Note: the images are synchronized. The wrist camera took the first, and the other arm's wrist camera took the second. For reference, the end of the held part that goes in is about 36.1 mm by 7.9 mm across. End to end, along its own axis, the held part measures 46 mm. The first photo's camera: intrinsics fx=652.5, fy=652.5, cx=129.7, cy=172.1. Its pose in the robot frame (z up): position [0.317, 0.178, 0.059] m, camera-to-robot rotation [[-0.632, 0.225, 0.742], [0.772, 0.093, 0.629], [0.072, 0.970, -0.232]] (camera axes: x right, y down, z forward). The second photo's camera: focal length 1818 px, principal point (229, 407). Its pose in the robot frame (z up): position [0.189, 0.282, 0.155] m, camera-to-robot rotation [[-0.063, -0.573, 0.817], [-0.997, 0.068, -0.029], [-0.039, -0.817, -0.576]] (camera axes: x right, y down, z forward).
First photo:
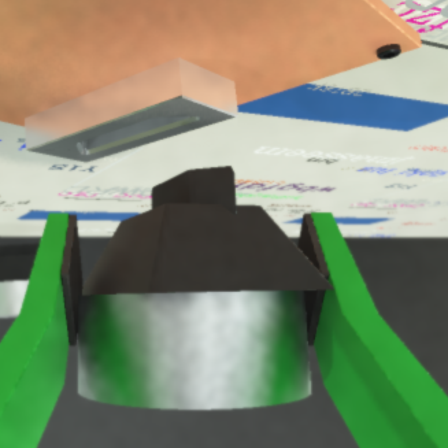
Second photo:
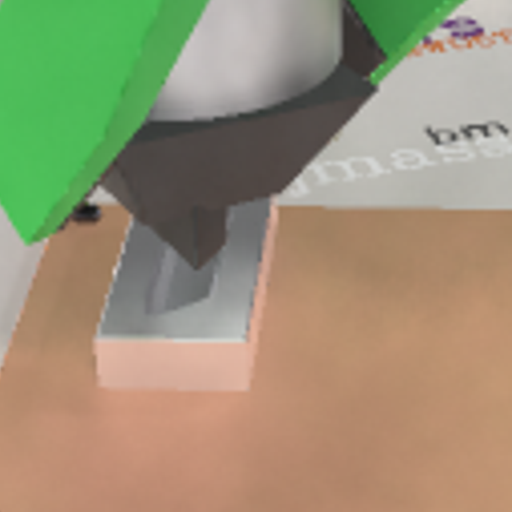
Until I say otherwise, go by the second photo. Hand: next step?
Swing the held part's rear end 4.0 deg towards the camera, pivoting on its leading end. Turn it 31.6 deg clockwise, as seen from its rear end. Move the held part 3.0 mm right and 15.2 mm away from the camera. Then slide it straight in.
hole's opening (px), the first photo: (127, 134)
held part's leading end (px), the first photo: (184, 179)
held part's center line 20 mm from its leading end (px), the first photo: (187, 268)
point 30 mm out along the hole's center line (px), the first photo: (136, 255)
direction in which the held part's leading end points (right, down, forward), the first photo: [-0.02, -0.98, 0.19]
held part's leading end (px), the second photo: (169, 217)
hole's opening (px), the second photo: (191, 250)
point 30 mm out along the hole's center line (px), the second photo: (180, 73)
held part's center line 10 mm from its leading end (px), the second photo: (165, 153)
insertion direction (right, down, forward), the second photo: [0.04, 0.82, 0.58]
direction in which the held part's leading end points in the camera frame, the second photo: [0.03, 0.85, 0.52]
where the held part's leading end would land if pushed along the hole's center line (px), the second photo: (175, 303)
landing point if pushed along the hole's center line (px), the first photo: (178, 119)
